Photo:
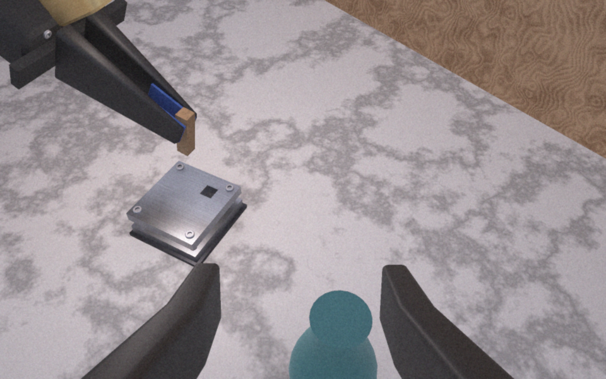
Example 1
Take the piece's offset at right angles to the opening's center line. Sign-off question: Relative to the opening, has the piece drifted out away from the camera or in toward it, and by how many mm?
Out away from the camera, 3.7 mm

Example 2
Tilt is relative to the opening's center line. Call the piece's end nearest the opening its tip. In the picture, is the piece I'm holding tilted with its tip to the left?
Yes

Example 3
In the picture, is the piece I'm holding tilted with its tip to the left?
Yes

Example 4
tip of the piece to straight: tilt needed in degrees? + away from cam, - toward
-7°

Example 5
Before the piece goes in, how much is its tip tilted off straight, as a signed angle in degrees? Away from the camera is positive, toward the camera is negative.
+7°

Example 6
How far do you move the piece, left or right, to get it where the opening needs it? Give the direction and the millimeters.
9.0 mm right
